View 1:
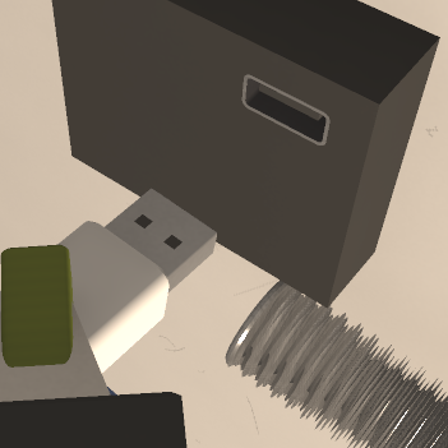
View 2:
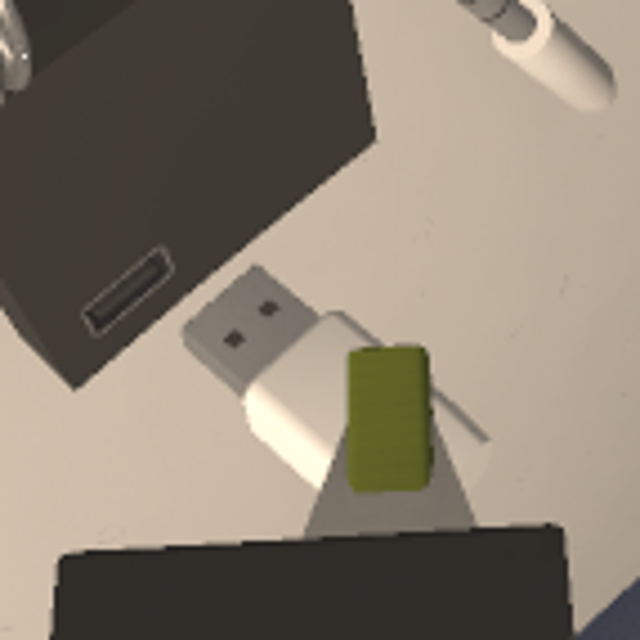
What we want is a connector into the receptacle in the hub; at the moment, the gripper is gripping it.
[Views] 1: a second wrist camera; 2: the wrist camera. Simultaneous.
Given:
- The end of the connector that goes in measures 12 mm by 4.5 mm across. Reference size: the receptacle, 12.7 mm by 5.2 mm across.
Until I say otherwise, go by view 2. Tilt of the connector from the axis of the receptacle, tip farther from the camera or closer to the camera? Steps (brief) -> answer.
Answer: If it were straight, the connector would be seen about 55° from end-on
It's seen about 63° from end-on
Its rear end leans 63 - 55 = 8° farther from the camera, so its tip points closer to the camera
Final answer: closer
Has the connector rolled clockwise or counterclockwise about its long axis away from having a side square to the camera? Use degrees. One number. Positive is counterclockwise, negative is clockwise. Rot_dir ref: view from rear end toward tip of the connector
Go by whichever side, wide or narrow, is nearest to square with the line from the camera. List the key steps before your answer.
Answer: Across its tip, its midline runs from x=181, y=338 to x=257, y=272
Square to the camera, that would run from x=185, y=345 to x=254, y=265
So it's rolled about 19° clockwise
Final answer: -19
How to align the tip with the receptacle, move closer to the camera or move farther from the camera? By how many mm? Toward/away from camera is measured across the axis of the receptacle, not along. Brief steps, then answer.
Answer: View 2: tip at x=219, y=305, receptacle at x=128, y=291
View 1: tip at x=182, y=219, receptacle at x=284, y=110
Let g be the gap along the axis, d the offset away from view 2's camera, and s the offset downward in view 2
s ≈ -6.0 mm
In view 2 it looks 8.8 mm out along the axis: 0.78 g + 0.62 d + 0.02 s = 8.8
In view 1 it looks 19.9 mm out along the axis: 0.79 g - 0.47 d - 0.38 s = 19.9
Solving: g = 17.7 mm, d = -7.8 mm
Final answer: 7.8 mm farther
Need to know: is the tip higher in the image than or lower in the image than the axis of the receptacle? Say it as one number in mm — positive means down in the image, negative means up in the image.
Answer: -6.0
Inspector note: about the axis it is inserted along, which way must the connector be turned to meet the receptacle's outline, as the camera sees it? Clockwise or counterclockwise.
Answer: counterclockwise
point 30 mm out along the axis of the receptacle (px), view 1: x=147, y=254
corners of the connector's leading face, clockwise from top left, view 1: x=151, y=186, x=218, y=232, x=213, y=253, x=148, y=208
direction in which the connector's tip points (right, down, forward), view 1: [0.69, -0.61, 0.40]
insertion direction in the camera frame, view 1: [0.65, -0.69, 0.31]
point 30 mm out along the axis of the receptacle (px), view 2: x=281, y=429
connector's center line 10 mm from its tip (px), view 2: x=280, y=357
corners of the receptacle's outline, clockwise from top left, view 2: x=84, y=311, x=160, y=247, x=171, y=271, x=97, y=334
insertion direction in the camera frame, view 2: [-0.70, -0.61, 0.37]
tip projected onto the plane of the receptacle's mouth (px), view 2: x=131, y=229
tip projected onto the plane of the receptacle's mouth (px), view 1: x=256, y=142
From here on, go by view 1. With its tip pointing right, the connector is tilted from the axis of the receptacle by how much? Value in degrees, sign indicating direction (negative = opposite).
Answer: +5
